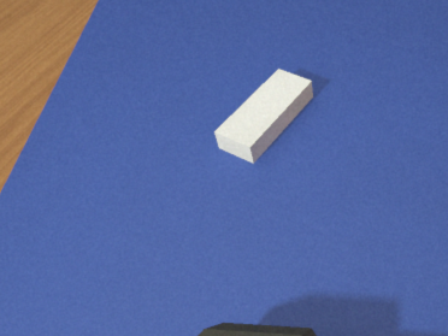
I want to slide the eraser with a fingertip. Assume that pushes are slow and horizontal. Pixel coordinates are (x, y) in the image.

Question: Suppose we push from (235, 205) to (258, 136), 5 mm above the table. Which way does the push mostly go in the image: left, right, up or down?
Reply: up

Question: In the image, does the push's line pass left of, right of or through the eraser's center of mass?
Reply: Through it

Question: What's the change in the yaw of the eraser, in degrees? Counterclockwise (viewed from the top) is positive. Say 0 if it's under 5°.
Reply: 0
